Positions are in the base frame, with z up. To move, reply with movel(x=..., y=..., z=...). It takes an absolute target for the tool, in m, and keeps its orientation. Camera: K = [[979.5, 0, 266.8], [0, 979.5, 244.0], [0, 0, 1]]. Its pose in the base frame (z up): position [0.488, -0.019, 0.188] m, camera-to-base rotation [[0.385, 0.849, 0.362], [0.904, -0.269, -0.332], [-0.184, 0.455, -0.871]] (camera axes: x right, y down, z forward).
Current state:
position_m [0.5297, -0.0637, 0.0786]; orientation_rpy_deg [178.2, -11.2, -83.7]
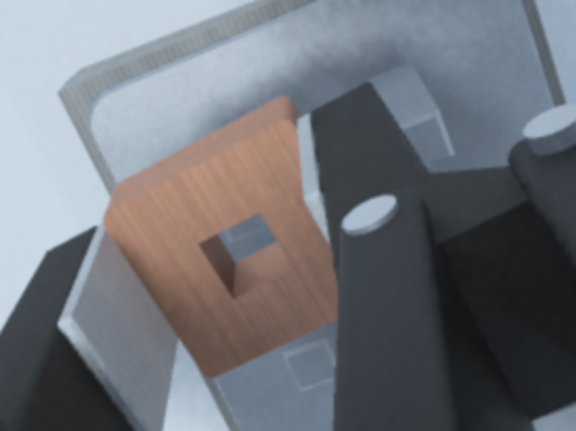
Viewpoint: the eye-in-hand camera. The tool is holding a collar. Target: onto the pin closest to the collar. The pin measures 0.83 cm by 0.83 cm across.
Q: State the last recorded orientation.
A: [178.2, -11.2, -83.7]

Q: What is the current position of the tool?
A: [0.5297, -0.0637, 0.0786]
